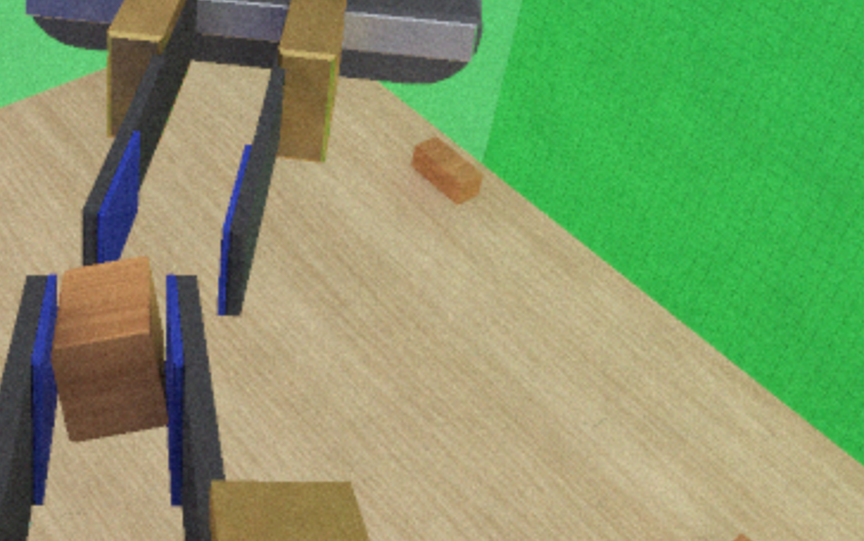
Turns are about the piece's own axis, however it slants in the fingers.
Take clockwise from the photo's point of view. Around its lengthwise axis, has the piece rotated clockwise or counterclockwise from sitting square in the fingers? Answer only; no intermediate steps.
Counterclockwise
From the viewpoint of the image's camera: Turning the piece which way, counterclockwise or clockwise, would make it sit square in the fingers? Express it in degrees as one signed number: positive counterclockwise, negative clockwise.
-11
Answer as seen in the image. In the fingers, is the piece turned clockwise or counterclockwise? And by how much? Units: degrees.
Counterclockwise, 11°
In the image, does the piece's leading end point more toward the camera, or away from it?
Away
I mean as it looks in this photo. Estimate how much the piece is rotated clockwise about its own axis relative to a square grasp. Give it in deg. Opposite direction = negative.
-11
